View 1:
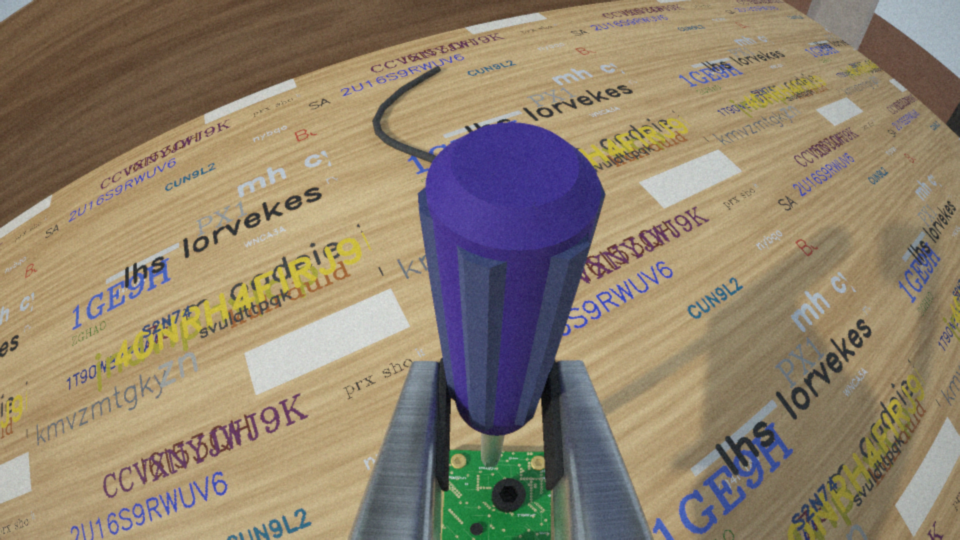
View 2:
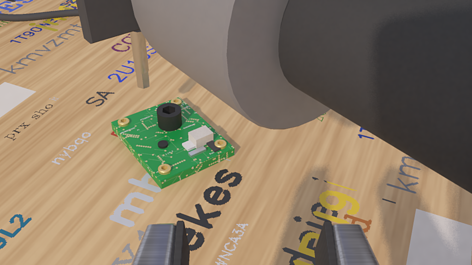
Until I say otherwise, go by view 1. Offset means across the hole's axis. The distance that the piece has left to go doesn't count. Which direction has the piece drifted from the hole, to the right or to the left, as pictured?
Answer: It has drifted to the left.
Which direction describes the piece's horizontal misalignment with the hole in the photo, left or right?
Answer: Left
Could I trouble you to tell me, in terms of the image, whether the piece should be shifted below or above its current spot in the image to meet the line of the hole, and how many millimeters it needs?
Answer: Below, 12 mm
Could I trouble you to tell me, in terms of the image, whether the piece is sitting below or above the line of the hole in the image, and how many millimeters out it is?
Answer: Above, 12 mm
